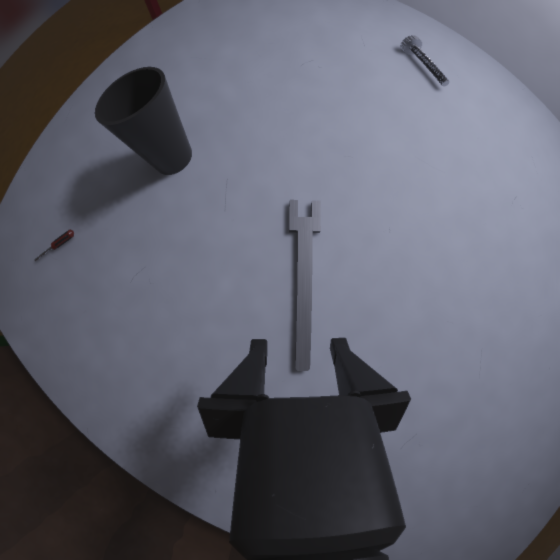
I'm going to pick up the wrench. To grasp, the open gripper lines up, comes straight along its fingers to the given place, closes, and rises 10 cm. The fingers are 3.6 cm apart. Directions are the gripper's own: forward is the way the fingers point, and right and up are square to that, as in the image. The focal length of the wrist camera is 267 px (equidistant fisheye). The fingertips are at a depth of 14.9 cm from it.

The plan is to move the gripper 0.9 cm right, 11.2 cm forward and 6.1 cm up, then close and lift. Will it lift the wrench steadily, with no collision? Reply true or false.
false
